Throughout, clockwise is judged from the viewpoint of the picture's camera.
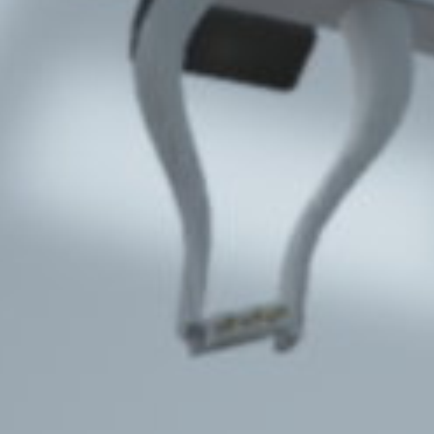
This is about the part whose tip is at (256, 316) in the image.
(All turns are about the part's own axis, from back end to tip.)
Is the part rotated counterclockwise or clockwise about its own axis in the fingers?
Counterclockwise
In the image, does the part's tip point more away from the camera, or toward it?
Toward
